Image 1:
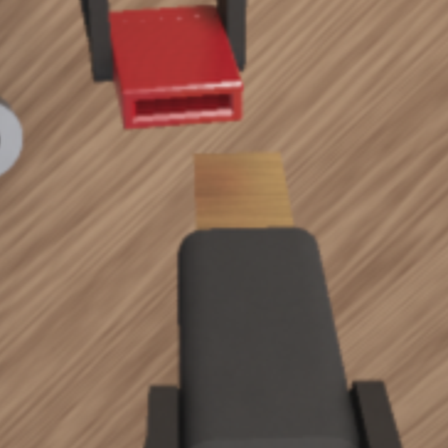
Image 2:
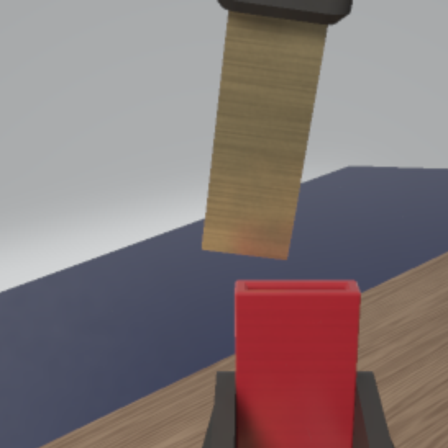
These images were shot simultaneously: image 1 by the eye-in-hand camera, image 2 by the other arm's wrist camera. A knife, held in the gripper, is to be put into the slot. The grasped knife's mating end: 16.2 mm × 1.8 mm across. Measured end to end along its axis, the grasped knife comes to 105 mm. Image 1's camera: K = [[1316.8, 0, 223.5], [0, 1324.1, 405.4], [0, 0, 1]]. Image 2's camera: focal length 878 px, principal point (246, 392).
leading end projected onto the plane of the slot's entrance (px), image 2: (244, 272)

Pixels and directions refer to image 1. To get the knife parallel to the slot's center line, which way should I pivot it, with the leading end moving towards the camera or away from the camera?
towards
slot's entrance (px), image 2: (297, 286)
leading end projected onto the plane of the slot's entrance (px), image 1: (233, 144)
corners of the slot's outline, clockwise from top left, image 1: (135, 102), (230, 95), (230, 111), (135, 118)
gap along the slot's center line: 3.6 mm
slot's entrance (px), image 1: (183, 107)
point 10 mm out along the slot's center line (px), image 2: (298, 231)
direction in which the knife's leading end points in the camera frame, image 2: [-0.13, 0.82, 0.56]

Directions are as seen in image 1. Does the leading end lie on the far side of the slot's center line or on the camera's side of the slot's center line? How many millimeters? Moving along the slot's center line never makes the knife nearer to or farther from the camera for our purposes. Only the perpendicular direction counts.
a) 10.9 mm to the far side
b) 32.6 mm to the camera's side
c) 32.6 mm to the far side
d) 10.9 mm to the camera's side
a
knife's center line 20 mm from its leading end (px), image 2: (259, 150)
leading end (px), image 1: (236, 155)

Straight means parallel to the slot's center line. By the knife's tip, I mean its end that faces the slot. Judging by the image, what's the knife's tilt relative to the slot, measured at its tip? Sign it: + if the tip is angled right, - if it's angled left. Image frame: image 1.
5°
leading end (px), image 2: (244, 253)

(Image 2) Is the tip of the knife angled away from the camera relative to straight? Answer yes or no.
yes

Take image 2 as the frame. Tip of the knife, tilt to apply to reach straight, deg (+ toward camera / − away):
10°

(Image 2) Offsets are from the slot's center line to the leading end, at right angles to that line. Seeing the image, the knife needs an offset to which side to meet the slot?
The right

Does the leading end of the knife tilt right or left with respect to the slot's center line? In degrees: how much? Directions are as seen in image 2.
8° left
